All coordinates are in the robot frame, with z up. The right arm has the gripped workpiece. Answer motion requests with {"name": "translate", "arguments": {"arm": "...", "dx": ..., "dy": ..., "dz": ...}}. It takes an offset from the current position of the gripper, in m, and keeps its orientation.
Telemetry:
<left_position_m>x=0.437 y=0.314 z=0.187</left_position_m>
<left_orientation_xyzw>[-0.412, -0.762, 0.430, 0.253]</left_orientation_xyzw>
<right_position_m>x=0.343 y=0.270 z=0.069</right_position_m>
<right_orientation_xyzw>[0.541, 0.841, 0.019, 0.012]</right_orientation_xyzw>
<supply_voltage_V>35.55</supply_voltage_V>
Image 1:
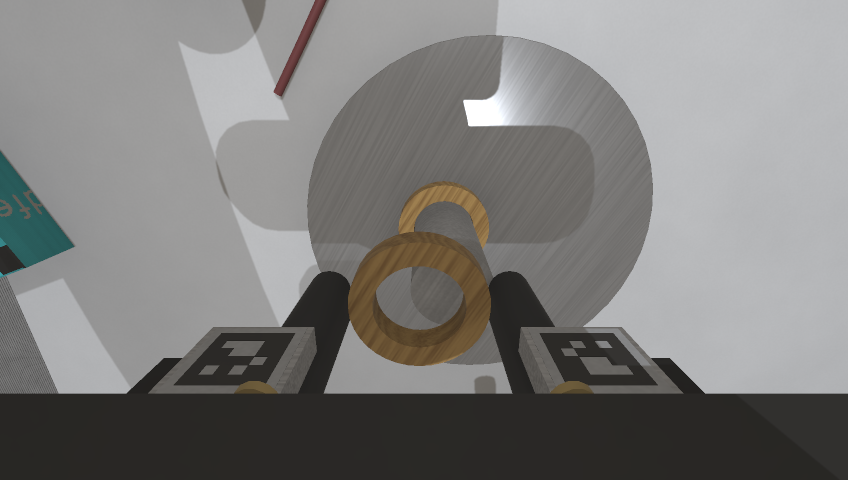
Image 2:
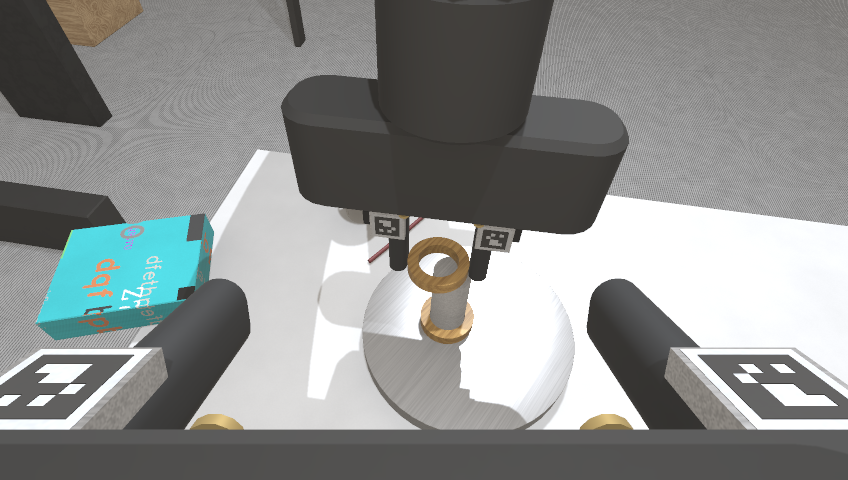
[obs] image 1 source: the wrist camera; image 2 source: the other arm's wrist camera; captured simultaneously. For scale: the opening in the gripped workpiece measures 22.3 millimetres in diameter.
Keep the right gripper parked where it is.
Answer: {"name": "translate", "arguments": {"arm": "right", "dx": 0.000, "dy": 0.000, "dz": 0.000}}

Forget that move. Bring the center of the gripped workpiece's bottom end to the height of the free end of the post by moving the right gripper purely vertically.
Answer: {"name": "translate", "arguments": {"arm": "right", "dx": 0.000, "dy": 0.000, "dz": -0.001}}
